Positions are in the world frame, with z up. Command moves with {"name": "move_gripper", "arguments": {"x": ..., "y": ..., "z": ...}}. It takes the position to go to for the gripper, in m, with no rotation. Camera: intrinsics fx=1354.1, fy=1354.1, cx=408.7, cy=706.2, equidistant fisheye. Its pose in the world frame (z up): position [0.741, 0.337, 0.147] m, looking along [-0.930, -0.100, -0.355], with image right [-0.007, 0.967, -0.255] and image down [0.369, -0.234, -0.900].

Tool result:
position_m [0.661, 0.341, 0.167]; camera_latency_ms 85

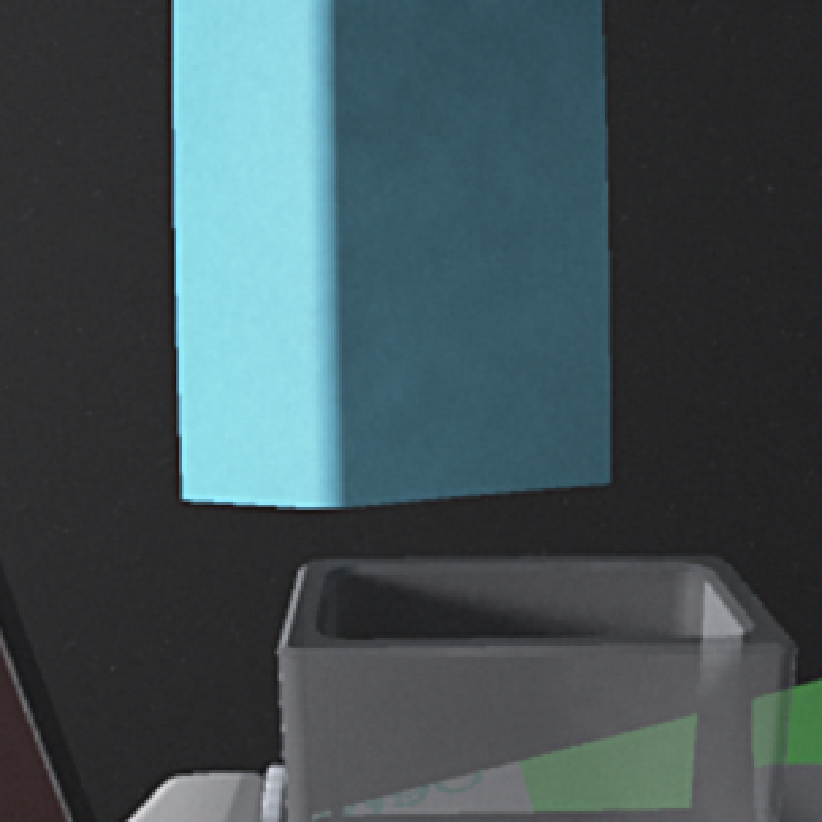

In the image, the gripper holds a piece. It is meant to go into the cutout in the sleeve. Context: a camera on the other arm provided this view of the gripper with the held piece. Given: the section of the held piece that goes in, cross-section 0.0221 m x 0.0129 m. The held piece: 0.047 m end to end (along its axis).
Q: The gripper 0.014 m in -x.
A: {"name": "move_gripper", "arguments": {"x": 0.647, "y": 0.341, "z": 0.167}}
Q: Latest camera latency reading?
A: 85 ms
